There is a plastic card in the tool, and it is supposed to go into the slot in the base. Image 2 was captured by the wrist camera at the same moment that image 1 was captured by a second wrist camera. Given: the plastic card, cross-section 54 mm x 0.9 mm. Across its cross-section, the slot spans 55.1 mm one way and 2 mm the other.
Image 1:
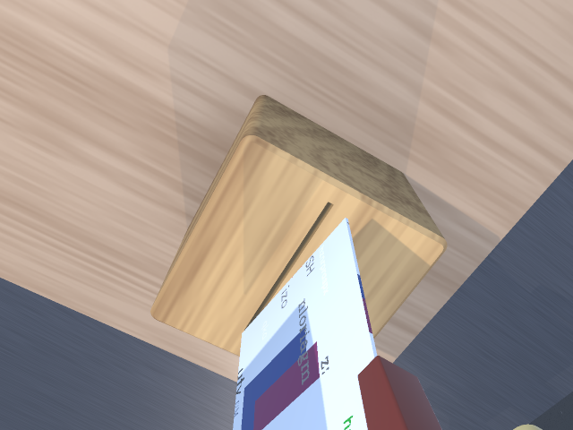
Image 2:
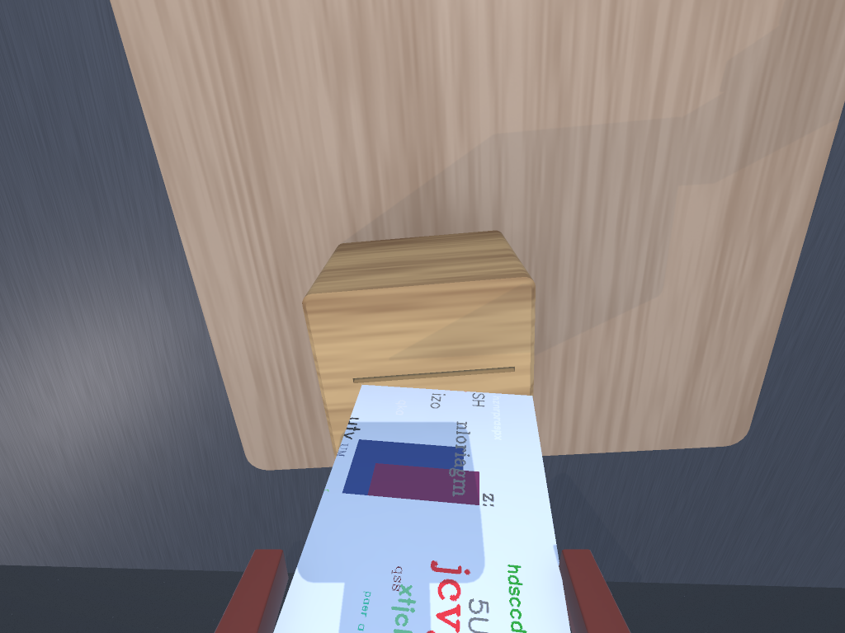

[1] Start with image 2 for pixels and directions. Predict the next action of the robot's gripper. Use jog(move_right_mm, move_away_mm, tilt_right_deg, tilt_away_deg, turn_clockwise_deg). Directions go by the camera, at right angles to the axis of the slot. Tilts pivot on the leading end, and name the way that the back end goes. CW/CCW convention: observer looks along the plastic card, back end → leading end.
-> jog(-3.7, 0.4, 6, -5, -5)
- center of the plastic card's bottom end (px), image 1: (290, 280)
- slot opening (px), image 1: (285, 271)
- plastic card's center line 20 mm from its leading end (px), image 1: (291, 331)
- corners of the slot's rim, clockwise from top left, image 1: (327, 202), (333, 205), (249, 331), (244, 329)
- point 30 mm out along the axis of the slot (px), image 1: (284, 332)
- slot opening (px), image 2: (433, 375)
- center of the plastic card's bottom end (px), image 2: (445, 390)
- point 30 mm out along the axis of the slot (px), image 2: (435, 432)
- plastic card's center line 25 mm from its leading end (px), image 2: (439, 450)
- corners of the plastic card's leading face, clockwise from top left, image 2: (366, 384), (527, 395), (527, 397), (366, 386)
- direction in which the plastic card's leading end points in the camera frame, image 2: [0.11, -0.50, 0.86]
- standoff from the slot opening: 10 mm
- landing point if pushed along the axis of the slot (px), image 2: (444, 373)
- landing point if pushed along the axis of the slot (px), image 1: (290, 262)
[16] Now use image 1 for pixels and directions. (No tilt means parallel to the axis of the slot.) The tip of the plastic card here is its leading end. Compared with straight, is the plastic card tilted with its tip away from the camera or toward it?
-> It's tilted with its tip toward the camera.
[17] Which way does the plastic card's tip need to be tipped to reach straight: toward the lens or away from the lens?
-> Away from the lens, by 8°.
